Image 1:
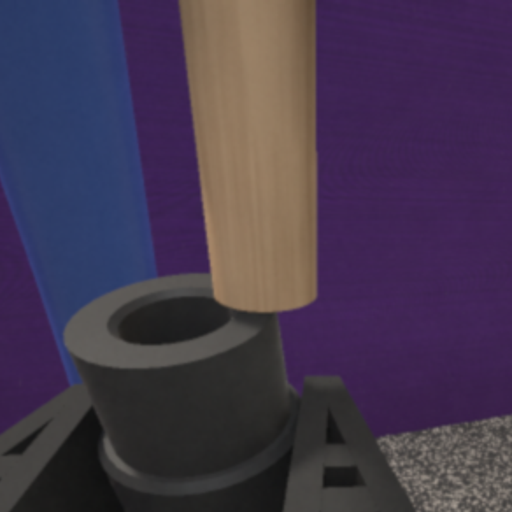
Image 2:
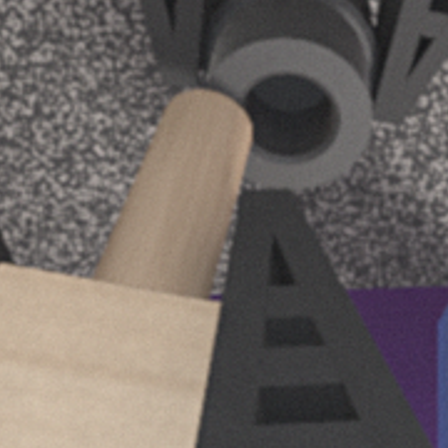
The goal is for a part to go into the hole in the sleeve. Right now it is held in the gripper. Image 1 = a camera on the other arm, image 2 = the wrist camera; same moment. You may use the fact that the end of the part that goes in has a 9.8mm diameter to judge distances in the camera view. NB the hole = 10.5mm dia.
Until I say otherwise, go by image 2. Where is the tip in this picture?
[207, 128]

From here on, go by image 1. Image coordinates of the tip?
[266, 293]

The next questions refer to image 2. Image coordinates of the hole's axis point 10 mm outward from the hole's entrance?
[284, 170]

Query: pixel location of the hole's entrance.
[287, 120]

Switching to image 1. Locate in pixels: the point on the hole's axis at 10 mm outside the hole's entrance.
[142, 201]

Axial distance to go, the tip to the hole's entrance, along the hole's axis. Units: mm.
0.7 mm

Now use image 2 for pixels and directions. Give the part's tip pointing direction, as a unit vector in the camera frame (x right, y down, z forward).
[0.04, -0.70, 0.72]

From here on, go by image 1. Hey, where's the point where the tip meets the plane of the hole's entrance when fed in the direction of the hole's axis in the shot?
[267, 300]

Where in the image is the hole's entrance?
[174, 313]

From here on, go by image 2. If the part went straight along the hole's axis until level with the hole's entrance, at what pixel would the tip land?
[208, 125]

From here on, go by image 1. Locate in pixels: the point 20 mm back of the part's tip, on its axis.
[250, 35]

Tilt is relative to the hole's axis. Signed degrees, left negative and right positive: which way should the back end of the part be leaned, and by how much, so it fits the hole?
-5.6°

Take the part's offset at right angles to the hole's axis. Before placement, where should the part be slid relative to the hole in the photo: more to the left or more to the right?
It should be slid more to the left.

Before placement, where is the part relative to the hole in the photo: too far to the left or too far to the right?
It's too far to the right.

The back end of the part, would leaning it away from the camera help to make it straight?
No

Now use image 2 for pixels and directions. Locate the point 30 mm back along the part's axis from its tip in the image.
[132, 346]

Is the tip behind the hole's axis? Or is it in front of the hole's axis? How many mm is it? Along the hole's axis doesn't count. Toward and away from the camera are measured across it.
Behind, 2.3 mm

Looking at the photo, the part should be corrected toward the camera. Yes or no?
Yes
